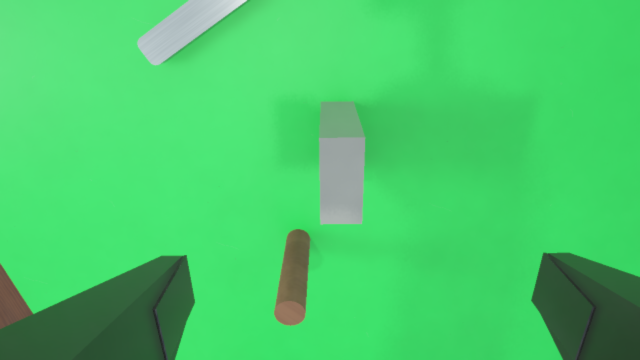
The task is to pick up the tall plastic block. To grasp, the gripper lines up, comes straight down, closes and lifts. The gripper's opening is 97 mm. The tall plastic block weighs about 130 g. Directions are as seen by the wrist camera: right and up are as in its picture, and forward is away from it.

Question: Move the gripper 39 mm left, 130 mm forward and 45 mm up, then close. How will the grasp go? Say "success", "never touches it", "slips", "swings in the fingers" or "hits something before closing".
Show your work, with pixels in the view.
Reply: Open fingertips: (198, 153) and (355, 151)
Their height above the table: 82 mm
Way in: a finger hits the tall plastic block at (357, 173).
Answer: hits something before closing
